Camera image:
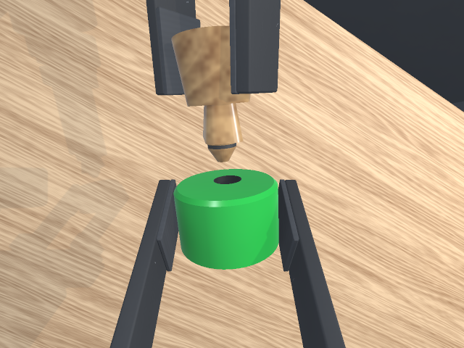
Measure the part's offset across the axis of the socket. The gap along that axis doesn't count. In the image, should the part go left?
No
